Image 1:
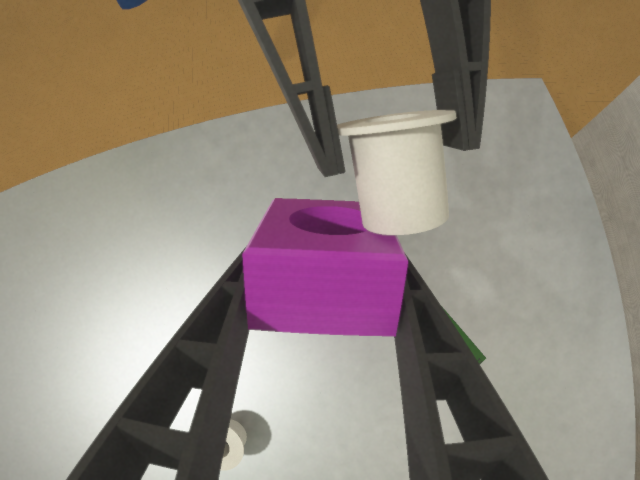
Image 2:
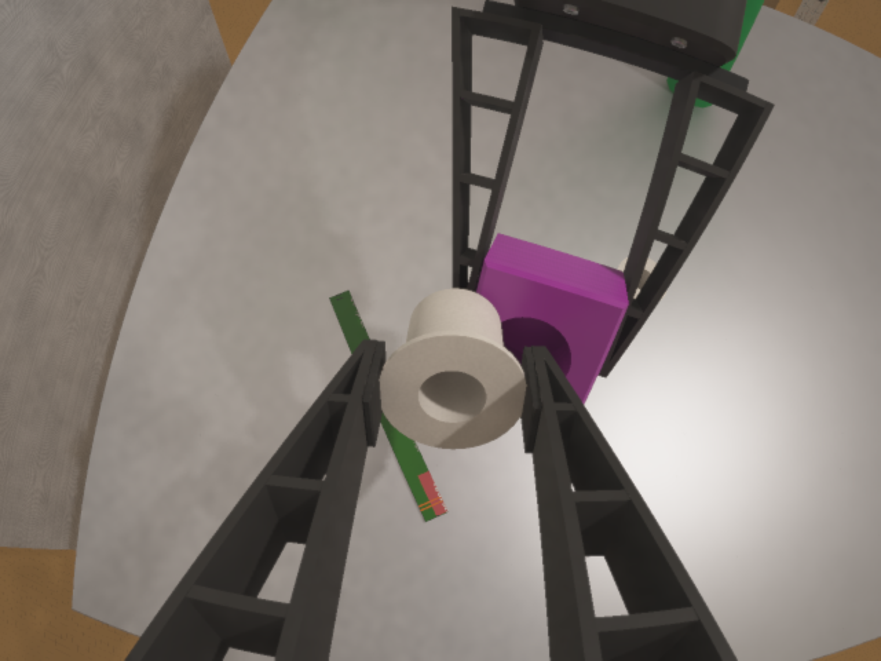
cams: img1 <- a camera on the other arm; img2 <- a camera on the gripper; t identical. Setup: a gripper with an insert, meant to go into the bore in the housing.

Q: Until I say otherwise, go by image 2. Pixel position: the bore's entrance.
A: (525, 357)

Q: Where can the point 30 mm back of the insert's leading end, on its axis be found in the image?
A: (452, 390)

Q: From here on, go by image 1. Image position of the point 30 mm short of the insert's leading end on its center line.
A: (393, 127)

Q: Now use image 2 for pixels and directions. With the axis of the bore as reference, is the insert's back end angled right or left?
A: Right

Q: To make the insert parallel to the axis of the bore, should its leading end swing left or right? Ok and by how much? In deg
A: Right, 13°

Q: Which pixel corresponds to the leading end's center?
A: (455, 329)

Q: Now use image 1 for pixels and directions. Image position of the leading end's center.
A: (405, 217)

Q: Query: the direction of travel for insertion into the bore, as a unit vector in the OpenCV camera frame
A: [-0.03, 0.92, 0.38]

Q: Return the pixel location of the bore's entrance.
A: (332, 219)

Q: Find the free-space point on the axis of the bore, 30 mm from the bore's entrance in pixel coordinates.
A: (336, 131)

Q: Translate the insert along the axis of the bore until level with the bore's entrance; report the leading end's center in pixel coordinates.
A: (404, 227)

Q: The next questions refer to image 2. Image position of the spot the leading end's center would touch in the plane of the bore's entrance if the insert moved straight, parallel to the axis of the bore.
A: (457, 324)

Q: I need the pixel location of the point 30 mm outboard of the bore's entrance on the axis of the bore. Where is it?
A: (512, 416)

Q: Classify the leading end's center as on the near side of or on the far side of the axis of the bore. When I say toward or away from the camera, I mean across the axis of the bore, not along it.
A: Near side

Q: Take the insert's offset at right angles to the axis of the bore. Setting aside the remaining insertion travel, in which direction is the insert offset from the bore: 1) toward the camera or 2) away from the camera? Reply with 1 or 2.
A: 1

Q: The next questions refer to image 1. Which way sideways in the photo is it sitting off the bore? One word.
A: right
